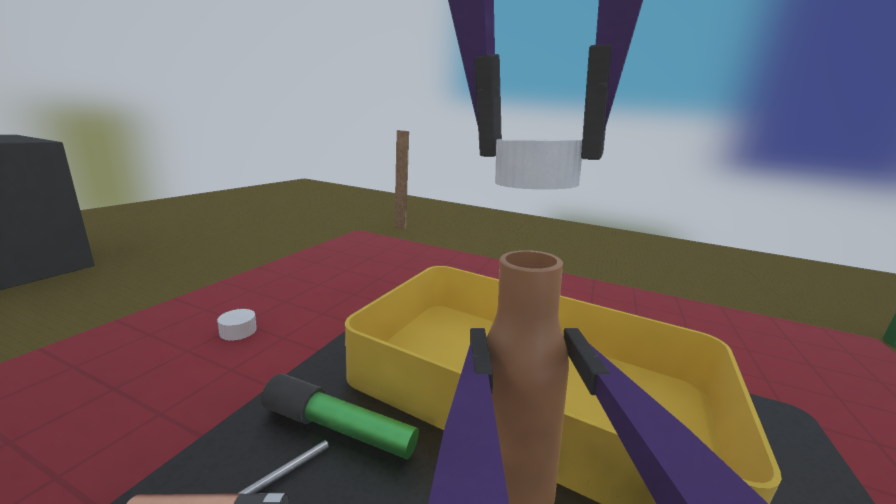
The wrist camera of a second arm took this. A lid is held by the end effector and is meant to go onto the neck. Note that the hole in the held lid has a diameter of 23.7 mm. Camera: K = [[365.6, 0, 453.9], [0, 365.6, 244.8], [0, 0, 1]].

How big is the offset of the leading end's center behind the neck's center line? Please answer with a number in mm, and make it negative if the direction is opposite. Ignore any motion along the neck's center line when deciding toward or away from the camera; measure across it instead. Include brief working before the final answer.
Leading end at (536, 183), neck at (530, 259)
Gap along the axis ≈ 27.0 mm
Pushed straight on, it lands at (531, 259)
Its miss has a component of 0.4 px away from the viewer
Scale that way ≈ 0.9 px/mm
Offset = 0.4 / 0.9 = 0.4 mm
Answer: 0.4

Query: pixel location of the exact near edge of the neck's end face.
(530, 269)

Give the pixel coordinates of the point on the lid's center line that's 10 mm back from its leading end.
(538, 153)

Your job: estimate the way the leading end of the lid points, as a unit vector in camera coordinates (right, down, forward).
[0.00, 0.96, 0.29]

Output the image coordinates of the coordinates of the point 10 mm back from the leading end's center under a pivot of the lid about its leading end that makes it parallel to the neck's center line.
(538, 153)

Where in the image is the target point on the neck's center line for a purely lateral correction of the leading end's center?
(535, 183)
